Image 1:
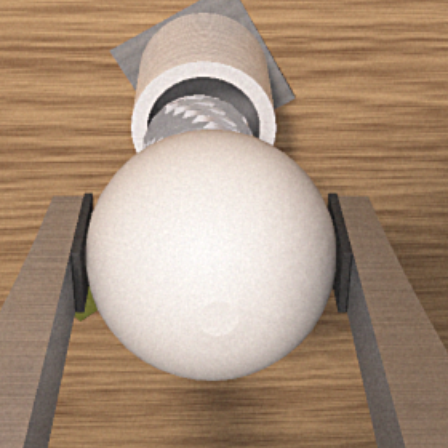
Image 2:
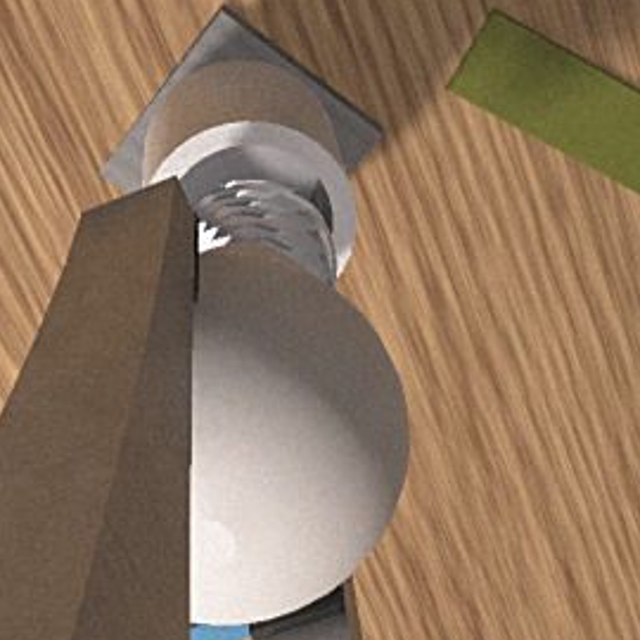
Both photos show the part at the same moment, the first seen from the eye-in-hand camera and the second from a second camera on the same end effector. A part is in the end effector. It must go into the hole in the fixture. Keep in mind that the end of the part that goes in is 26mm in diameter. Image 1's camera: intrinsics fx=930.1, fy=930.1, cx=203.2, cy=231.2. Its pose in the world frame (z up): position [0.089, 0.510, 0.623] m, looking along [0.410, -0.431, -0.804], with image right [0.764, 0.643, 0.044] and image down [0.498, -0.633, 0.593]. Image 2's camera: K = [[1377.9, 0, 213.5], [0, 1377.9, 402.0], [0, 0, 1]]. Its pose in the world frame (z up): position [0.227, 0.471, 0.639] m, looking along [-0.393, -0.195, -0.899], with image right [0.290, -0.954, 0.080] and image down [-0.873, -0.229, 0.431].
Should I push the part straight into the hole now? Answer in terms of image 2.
No. Swing the part's rear end 7° right, pivoting on its leading end. Move the part 1 mm closer to the camera. Then push it straight in.
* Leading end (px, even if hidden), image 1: (198, 146)
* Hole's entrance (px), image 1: (203, 129)
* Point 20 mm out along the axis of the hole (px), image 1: (203, 169)
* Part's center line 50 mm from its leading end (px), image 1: (209, 244)
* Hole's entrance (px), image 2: (248, 226)
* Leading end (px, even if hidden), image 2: (253, 256)
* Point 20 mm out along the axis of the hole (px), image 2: (255, 278)
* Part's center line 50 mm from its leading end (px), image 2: (226, 420)
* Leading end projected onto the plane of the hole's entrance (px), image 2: (250, 233)
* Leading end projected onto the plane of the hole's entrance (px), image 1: (198, 129)
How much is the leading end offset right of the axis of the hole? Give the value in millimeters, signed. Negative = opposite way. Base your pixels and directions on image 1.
-1
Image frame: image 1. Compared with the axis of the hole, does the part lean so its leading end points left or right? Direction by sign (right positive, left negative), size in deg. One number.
-3
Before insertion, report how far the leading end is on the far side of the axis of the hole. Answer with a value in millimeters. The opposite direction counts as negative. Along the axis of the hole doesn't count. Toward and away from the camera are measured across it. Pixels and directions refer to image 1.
0
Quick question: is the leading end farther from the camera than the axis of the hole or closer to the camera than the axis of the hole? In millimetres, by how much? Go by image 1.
0 mm
